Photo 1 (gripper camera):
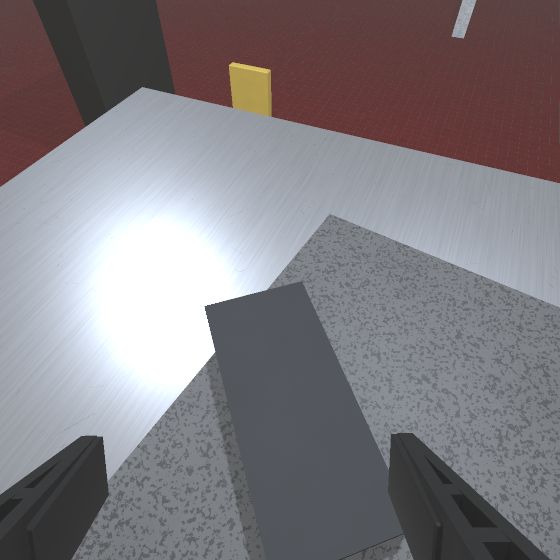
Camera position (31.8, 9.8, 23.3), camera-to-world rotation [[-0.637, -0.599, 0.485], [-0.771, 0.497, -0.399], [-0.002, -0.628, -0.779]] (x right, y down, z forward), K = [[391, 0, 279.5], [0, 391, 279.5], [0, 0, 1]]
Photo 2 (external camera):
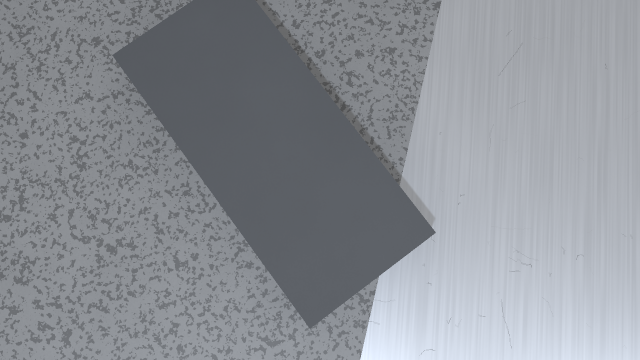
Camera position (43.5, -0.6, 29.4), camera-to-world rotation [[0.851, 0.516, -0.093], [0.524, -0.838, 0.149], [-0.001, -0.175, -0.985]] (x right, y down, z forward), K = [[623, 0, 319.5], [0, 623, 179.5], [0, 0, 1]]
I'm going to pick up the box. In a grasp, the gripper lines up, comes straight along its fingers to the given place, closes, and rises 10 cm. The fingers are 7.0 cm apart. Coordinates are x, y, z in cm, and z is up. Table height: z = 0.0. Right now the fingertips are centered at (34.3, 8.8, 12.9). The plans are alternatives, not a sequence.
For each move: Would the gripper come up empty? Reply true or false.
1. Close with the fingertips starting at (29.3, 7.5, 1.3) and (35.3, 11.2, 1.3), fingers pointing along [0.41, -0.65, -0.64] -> true
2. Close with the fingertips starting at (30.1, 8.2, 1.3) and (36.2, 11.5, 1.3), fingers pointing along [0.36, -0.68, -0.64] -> true
